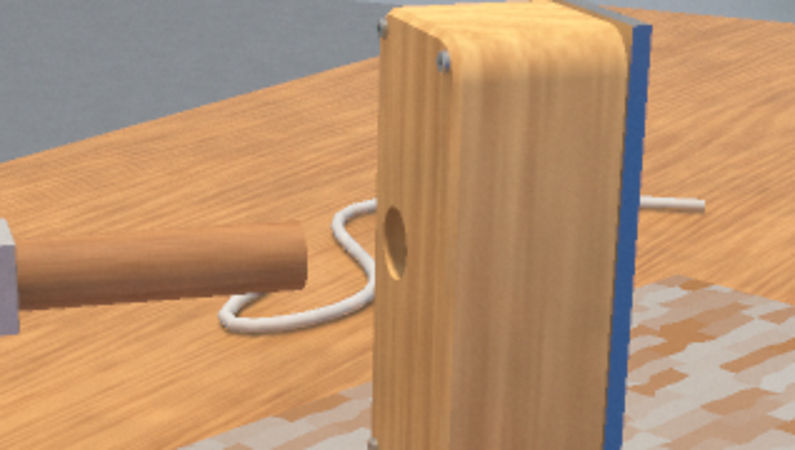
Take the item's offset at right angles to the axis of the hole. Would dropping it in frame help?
No

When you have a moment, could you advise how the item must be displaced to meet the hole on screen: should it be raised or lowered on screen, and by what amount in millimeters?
Raised, 1.1 mm

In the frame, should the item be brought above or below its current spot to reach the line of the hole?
Above
